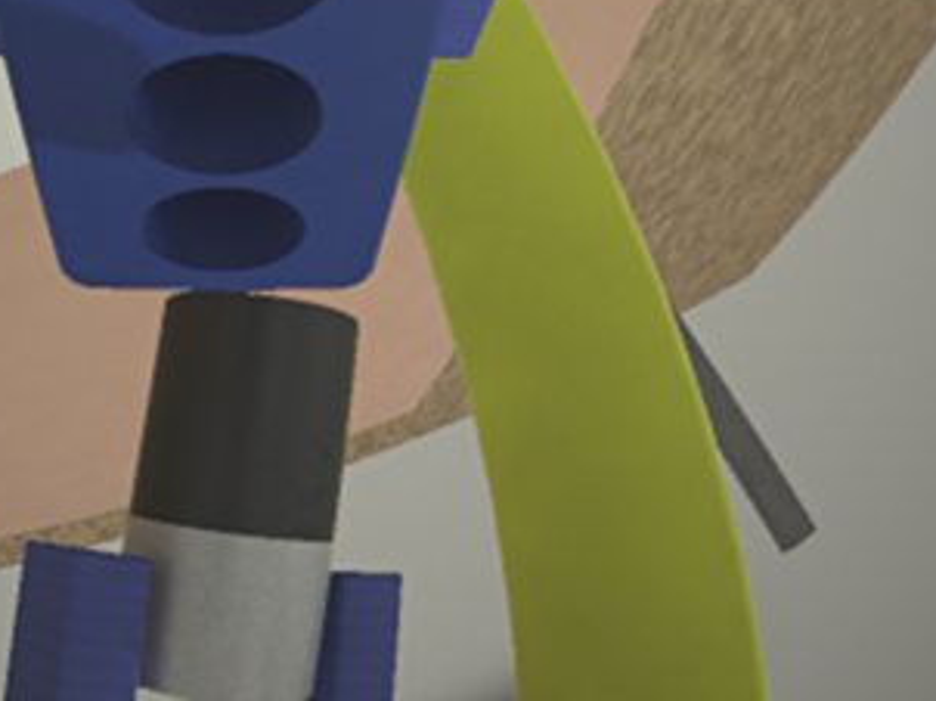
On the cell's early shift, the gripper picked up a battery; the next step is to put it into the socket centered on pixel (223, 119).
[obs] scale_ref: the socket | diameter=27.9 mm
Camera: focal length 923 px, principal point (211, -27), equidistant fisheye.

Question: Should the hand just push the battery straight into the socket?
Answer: No. Tilt the battery's rear end 9° right and 14° toward the camera, pivoting on its tip. Move the battery 5 mm left and 10 mm toward the camera. Then slide it straight in.
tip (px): (262, 313)
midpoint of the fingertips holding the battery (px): (218, 564)
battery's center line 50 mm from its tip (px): (205, 682)
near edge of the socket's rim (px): (221, 53)
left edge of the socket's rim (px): (124, 120)
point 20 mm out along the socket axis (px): (223, 243)
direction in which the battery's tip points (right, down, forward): [0.15, -0.84, 0.52]
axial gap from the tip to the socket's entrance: 25 mm
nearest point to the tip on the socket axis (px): (223, 278)
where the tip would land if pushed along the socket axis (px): (258, 160)
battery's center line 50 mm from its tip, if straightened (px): (269, 694)
